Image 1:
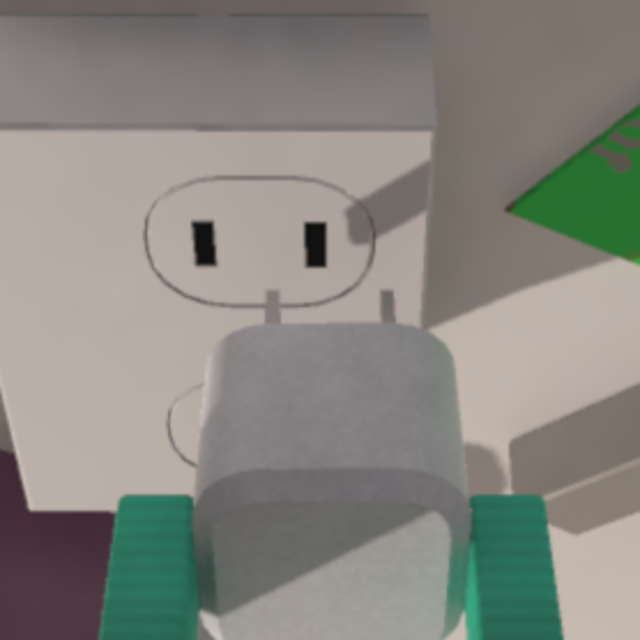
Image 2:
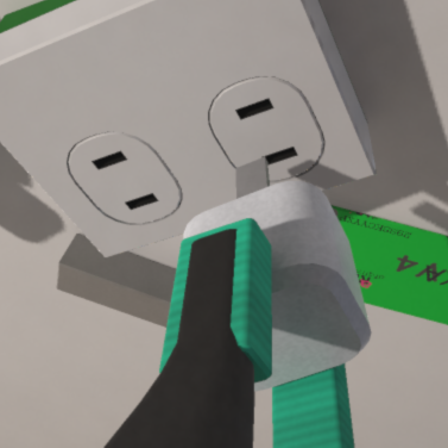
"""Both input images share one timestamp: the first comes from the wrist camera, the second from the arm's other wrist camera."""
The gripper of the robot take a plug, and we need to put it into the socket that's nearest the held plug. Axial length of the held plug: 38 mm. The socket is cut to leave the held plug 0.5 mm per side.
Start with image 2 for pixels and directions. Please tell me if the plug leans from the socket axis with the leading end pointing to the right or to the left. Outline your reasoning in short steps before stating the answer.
Leading end at x=264, y=186
30 mm back along its center line: x=274, y=301
If it were straight, that would be at x=257, y=305
The difference has a component of 16.9 px to the right
At about 6.1 px/mm, that's 16.9 / 6.1 = 2.8 mm
Its tail end leans asin(2.8 / 30) = 5° that way, so its leading end points to the left
Answer: left
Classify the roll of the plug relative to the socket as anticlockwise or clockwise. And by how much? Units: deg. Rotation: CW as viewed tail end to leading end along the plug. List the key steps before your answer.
Across its leading end, its midline runs from x=250, y=191 to x=278, y=180
Matched to the socket, that would run from x=250, y=191 to x=278, y=180
So it's rolled about 0°
Answer: 0 degrees
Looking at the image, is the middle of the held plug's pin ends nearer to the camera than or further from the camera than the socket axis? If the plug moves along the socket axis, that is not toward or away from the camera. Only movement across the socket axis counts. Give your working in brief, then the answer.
Image 2: leading end at x=264, y=186, socket at x=267, y=133
Image 1: leading end at x=329, y=308, socket at x=260, y=244
Let g be the gap along the axis, d the offset away from image 2's camera, and s the offset to the right in image 2
s ≈ 0.1 mm
In image 2 it looks 10.9 mm out along the axis: 0.58 g + 0.82 d = 10.9
In image 1 it looks 8.3 mm across the axis (right is positive): 0.92 d + 0.39 s = 8.3
Solving: g = 6.1 mm, d = 9.0 mm
Answer: further
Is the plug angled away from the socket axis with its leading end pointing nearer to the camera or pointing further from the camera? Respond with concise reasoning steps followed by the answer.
If it were straight, the plug would be seen about 41° from end-on
It's seen about 39° from end-on
Its tail end leans 41 - 39 = 2° nearer to the camera, so its leading end points further from the camera
Answer: further
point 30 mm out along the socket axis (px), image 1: x=247, y=459
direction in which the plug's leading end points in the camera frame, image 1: [-0.01, -0.60, 0.80]
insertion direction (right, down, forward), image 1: [0.01, -0.68, 0.74]
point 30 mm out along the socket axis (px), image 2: x=260, y=239
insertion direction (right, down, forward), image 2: [-0.01, -0.62, 0.79]
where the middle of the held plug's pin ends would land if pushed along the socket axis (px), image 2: x=265, y=167
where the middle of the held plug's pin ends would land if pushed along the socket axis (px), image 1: x=330, y=269
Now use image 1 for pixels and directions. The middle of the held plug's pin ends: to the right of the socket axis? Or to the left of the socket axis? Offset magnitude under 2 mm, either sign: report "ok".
right
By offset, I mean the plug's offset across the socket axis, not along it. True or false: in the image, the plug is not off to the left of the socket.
True
